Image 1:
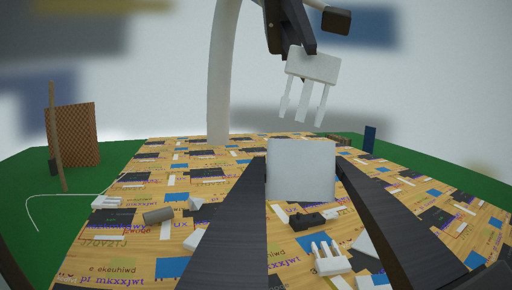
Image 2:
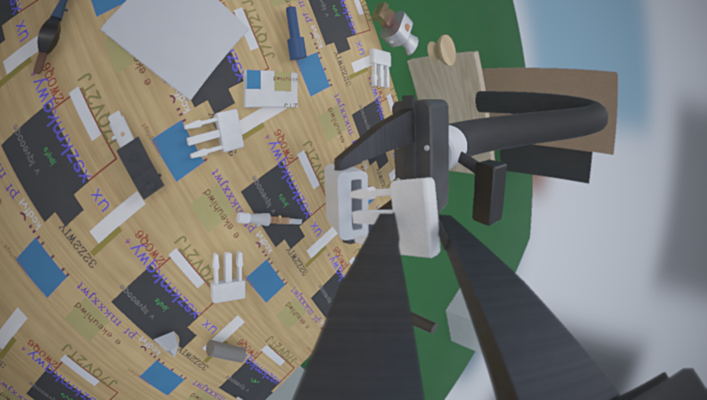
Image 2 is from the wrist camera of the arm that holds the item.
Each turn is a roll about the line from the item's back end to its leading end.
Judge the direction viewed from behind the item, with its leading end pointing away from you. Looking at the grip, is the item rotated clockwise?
No
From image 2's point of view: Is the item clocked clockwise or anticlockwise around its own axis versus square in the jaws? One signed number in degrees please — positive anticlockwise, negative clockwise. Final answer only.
12
